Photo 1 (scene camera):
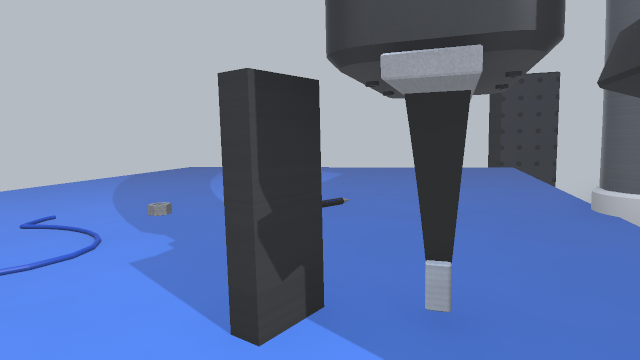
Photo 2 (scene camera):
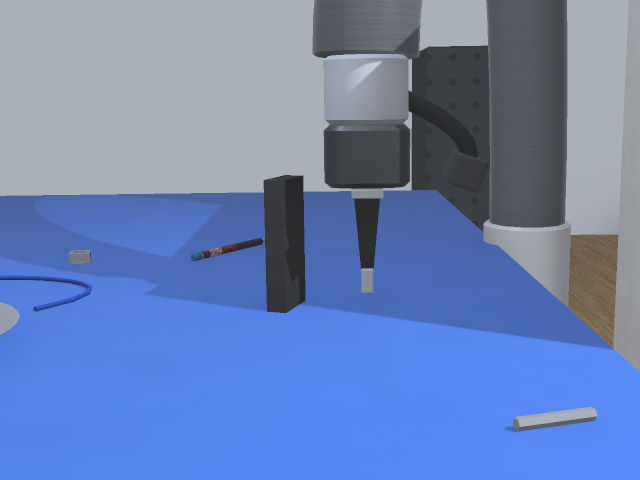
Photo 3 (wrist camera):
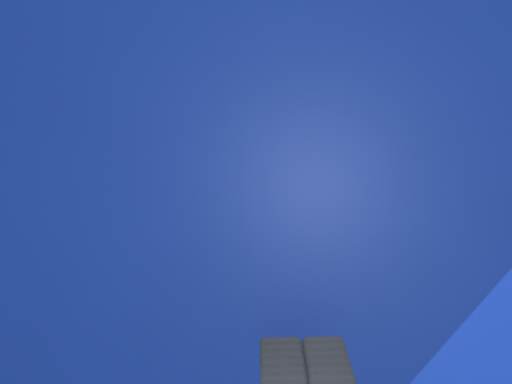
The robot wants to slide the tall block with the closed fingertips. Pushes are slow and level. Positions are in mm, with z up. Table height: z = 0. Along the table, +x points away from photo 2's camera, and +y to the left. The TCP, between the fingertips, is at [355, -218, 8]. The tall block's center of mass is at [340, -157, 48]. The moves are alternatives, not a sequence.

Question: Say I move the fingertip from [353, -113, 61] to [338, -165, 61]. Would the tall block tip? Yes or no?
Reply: Yes

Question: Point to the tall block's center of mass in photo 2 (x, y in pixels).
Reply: [285, 242]

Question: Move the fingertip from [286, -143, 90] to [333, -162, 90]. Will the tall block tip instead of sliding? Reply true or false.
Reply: true

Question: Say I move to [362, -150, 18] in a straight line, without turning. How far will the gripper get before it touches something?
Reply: About 21 mm

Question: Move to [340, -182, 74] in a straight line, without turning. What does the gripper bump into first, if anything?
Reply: Nothing

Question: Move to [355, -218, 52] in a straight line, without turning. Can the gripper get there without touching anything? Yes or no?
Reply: Yes

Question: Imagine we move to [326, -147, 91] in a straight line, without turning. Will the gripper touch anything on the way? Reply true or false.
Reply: true
